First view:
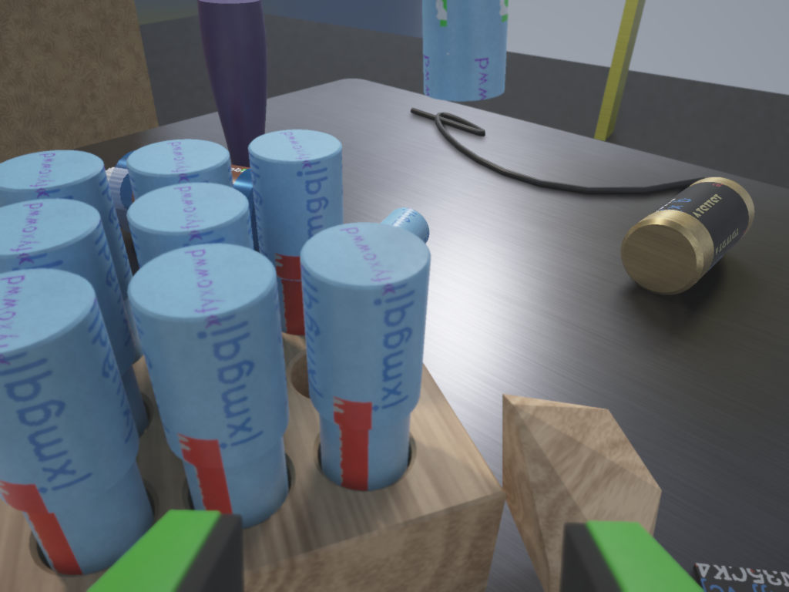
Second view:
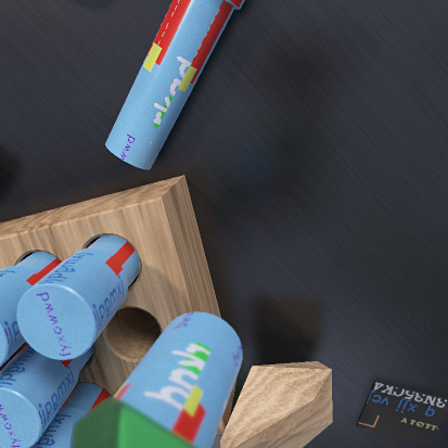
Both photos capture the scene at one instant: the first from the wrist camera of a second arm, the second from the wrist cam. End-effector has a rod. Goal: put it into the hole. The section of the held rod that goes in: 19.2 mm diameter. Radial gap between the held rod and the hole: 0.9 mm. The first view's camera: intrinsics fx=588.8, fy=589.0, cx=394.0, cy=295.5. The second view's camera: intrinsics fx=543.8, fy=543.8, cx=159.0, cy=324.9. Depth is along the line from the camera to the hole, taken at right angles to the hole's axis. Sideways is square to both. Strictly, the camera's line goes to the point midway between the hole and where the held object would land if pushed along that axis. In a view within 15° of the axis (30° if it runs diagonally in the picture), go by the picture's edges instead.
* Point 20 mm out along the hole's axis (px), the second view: [117, 360]

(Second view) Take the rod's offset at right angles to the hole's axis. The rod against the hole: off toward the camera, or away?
toward the camera

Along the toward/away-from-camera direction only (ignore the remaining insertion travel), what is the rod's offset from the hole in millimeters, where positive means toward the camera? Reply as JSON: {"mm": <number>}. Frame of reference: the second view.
{"mm": 39.4}

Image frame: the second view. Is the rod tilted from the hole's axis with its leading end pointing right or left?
Right

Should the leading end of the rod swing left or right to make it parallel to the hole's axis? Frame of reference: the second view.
Left
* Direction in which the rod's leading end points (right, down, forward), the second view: [0.29, -0.36, 0.89]
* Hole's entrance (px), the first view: [331, 370]
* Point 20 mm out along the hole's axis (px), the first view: [329, 306]
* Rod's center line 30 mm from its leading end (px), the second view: [164, 418]
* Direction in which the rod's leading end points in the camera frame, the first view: [0.05, 0.85, 0.53]

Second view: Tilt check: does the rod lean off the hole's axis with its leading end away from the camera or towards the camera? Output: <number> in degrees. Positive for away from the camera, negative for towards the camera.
1

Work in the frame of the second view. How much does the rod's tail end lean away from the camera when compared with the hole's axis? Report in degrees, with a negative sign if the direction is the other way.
-1
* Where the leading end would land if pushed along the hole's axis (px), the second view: [228, 266]
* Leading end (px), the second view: [200, 351]
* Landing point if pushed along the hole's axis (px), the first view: [443, 303]
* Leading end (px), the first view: [463, 91]
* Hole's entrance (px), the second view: [132, 334]
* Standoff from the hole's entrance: 62.6 mm

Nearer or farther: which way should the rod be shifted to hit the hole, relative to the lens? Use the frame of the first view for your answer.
Nearer

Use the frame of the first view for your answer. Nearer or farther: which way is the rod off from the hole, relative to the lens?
Farther
